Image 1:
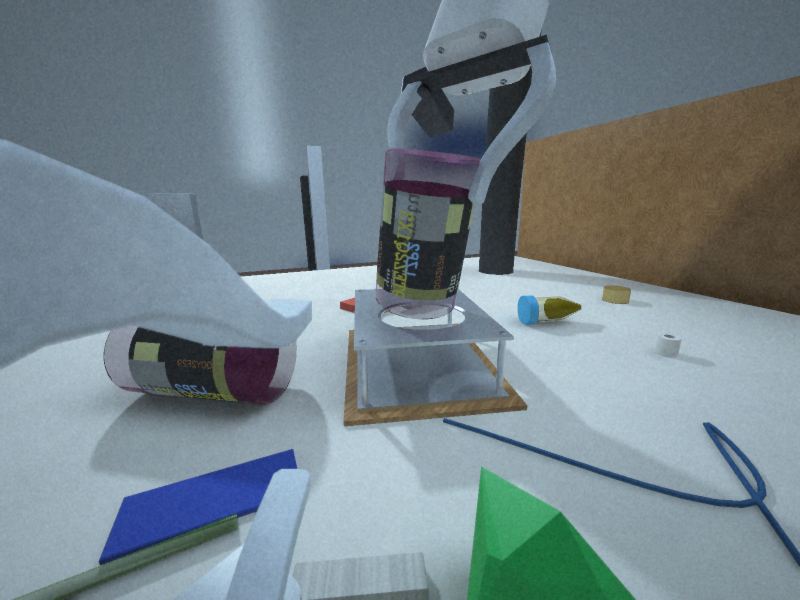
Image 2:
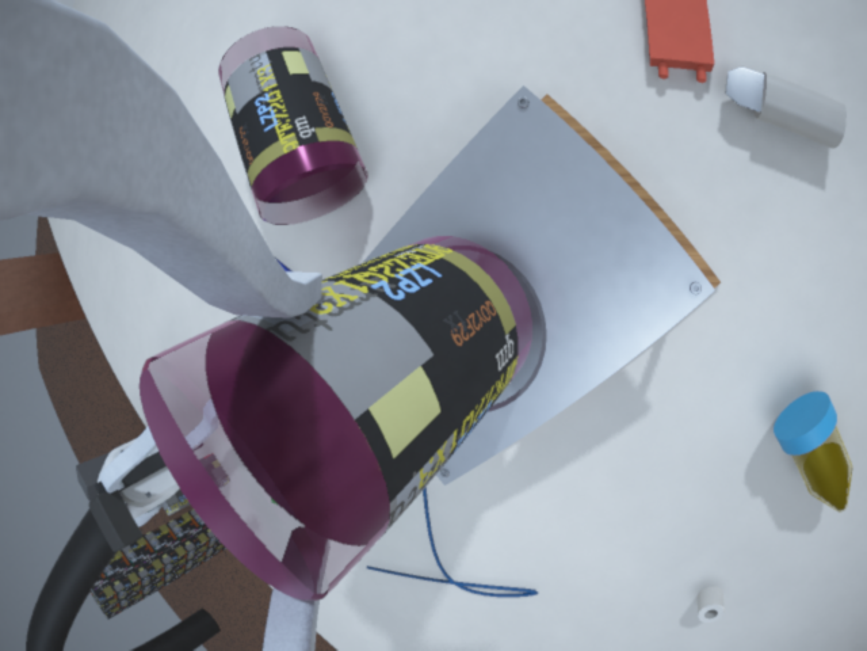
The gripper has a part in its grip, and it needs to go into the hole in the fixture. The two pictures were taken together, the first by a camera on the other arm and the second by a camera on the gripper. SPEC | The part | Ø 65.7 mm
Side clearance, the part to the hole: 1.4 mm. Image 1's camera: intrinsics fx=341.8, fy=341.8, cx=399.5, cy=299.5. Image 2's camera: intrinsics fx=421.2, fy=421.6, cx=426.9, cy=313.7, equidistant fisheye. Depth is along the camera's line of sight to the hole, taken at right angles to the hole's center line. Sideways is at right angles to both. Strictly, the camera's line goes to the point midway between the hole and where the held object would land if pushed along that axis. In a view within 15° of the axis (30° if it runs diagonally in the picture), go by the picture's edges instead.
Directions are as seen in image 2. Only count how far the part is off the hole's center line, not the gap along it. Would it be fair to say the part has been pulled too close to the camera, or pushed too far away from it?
pulled

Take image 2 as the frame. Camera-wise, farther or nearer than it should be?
Nearer

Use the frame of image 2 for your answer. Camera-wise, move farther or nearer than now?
Farther

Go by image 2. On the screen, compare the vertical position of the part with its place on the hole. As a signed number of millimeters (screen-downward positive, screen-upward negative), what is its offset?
-7 mm

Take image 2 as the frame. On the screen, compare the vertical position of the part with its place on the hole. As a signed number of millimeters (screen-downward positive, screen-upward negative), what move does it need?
+7 mm

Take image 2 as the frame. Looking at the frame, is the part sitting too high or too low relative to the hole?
Too high

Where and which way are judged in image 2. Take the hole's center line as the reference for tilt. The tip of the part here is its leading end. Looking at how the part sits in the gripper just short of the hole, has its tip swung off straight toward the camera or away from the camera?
Its tip has swung 10° toward the camera.

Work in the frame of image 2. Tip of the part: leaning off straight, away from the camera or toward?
Toward

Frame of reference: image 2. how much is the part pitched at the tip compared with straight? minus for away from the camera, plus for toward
+10°

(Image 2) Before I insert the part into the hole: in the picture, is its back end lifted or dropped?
Dropped

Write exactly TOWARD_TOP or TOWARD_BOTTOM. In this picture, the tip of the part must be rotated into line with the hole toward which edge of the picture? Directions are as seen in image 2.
TOWARD_BOTTOM

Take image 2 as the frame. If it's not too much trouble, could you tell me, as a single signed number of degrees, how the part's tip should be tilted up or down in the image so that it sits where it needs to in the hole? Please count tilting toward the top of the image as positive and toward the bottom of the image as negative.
-8°
